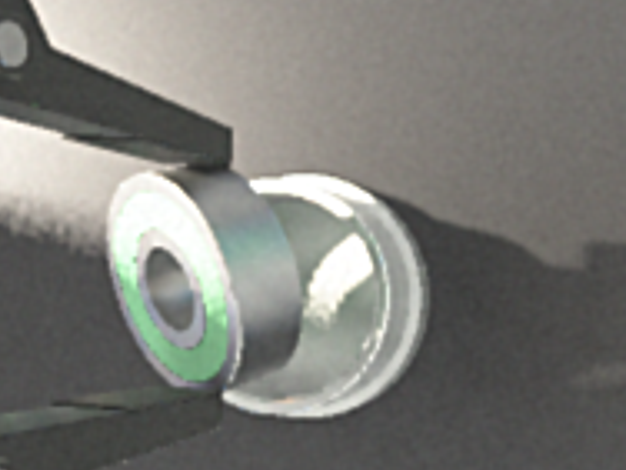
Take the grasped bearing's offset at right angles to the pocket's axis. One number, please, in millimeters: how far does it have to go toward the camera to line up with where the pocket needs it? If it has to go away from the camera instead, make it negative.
+2 mm
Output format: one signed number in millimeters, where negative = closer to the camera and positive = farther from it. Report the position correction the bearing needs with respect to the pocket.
-2
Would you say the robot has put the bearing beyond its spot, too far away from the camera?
Yes
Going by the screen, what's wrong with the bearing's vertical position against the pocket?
It's high
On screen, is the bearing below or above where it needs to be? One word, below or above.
above
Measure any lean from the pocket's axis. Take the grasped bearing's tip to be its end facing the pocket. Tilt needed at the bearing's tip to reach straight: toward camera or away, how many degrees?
Away, 31°
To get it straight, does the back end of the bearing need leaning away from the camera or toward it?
Toward the camera
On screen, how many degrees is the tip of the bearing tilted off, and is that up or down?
17°, up
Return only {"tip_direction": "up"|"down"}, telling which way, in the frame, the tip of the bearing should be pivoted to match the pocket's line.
{"tip_direction": "down"}
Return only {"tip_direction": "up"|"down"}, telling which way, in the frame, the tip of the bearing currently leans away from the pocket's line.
{"tip_direction": "up"}
